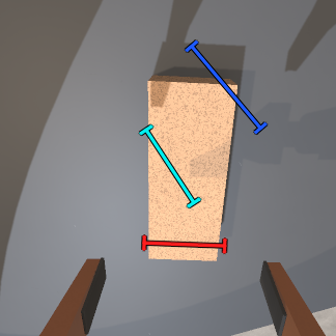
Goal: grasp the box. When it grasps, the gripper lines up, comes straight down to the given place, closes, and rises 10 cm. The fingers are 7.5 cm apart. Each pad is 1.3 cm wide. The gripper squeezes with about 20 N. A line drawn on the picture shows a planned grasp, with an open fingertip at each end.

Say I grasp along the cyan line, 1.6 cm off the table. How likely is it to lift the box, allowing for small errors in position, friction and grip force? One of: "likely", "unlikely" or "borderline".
unlikely
